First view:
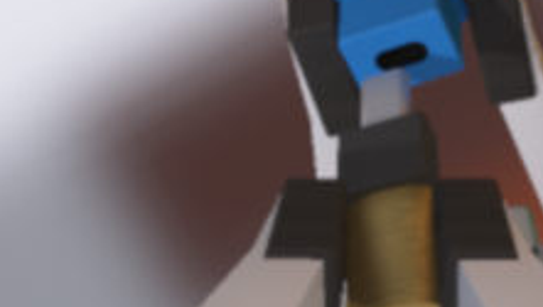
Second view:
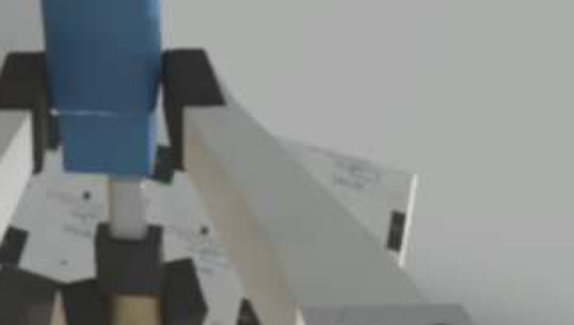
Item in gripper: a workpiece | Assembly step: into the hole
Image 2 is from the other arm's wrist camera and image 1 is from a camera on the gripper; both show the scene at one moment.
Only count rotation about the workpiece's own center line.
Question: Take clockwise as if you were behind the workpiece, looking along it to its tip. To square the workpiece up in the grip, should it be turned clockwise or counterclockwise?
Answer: clockwise
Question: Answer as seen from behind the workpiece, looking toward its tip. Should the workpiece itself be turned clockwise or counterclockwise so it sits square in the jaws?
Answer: clockwise
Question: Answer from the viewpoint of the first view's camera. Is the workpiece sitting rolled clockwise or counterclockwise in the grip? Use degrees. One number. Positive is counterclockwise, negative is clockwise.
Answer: 21
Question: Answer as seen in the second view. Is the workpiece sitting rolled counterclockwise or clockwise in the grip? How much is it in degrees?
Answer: clockwise, 21°
